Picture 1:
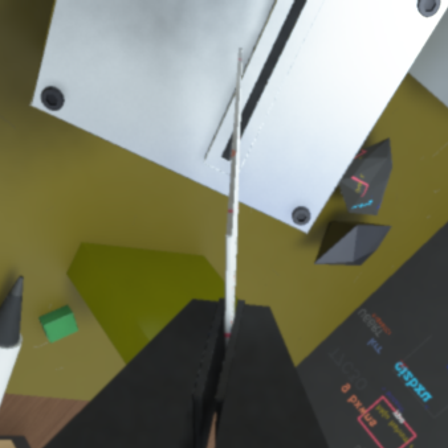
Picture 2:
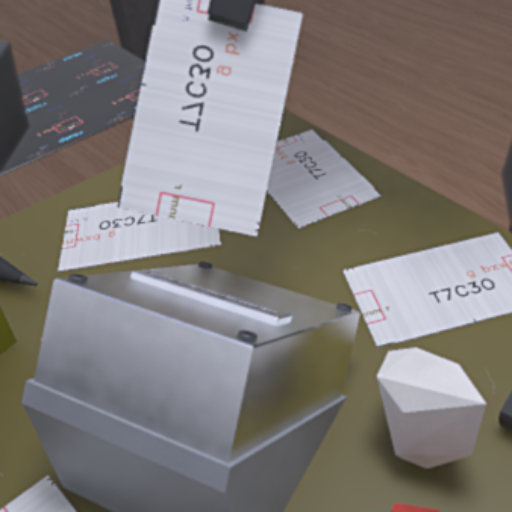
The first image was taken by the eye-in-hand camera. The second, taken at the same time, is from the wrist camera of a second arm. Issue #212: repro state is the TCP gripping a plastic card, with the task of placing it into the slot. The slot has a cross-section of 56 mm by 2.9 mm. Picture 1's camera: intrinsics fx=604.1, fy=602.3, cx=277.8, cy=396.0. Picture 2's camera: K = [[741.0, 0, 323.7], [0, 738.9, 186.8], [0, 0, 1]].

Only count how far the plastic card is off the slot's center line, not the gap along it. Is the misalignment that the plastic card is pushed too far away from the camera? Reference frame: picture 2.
Yes
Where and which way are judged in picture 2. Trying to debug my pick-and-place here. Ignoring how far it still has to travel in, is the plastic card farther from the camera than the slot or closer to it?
Farther
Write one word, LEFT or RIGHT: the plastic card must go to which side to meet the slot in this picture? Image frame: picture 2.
RIGHT
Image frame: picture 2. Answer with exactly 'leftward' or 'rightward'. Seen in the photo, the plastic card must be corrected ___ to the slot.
rightward
